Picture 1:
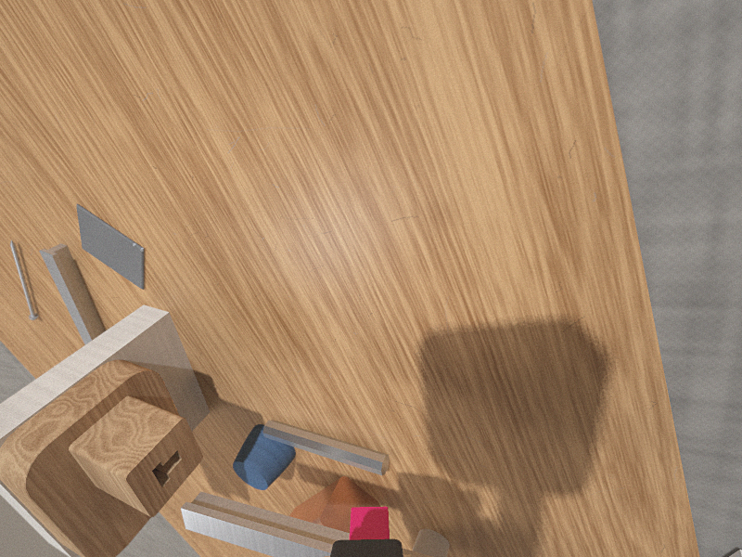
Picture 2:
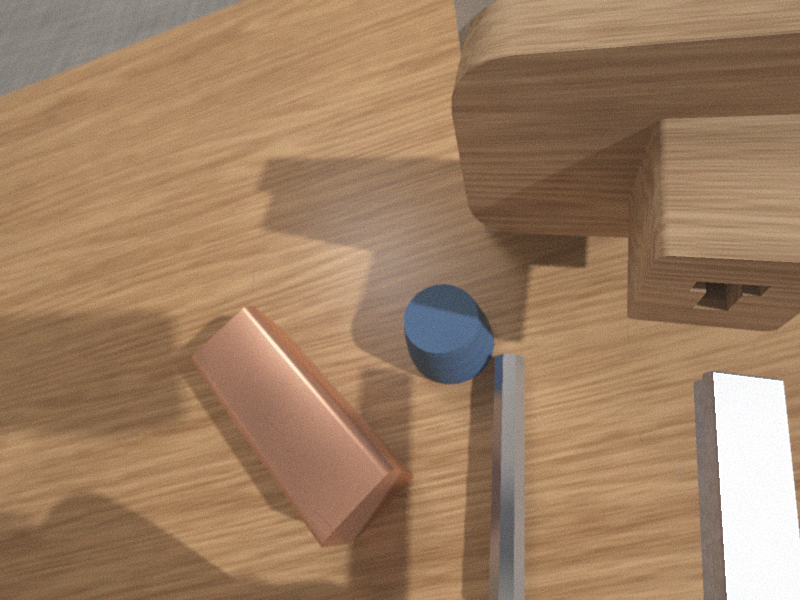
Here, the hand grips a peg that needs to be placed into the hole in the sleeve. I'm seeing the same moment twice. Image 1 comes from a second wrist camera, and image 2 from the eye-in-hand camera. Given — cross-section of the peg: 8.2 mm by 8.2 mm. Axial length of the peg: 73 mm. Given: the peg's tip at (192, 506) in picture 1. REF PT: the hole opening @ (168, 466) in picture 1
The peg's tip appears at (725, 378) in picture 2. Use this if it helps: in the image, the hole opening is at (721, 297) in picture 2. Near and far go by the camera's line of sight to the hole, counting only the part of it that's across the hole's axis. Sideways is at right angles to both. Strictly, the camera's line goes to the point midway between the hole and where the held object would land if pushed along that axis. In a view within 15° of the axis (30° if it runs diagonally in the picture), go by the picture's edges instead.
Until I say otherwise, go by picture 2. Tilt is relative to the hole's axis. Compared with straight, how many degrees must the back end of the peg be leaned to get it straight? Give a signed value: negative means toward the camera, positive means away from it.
-8°

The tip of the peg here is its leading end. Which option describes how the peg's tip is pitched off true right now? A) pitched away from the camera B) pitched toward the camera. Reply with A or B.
B

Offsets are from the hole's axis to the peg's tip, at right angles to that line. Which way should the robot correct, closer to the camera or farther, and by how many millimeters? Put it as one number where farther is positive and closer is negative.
+6.6 mm

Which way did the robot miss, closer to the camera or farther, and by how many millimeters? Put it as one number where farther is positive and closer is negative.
-6.6 mm

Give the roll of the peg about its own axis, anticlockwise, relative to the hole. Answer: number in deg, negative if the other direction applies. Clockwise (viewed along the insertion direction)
-13

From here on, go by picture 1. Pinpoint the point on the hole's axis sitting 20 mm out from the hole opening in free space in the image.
(216, 489)

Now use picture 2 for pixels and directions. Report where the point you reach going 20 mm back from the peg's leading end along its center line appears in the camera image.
(737, 545)

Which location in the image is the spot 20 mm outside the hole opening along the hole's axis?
(730, 427)

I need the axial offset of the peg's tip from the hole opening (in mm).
15.1 mm

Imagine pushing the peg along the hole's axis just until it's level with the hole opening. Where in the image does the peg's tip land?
(718, 277)

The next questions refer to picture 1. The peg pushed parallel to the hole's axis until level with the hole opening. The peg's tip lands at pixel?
(155, 488)
